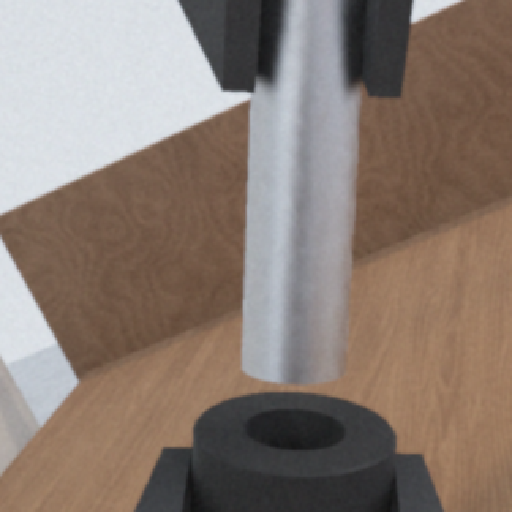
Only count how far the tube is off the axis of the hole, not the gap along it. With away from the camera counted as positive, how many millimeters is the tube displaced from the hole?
-3 mm
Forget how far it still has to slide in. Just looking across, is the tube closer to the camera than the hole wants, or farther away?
closer
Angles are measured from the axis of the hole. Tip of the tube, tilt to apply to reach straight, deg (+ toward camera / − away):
-4°
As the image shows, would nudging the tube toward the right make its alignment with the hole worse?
No
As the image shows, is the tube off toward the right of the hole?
No
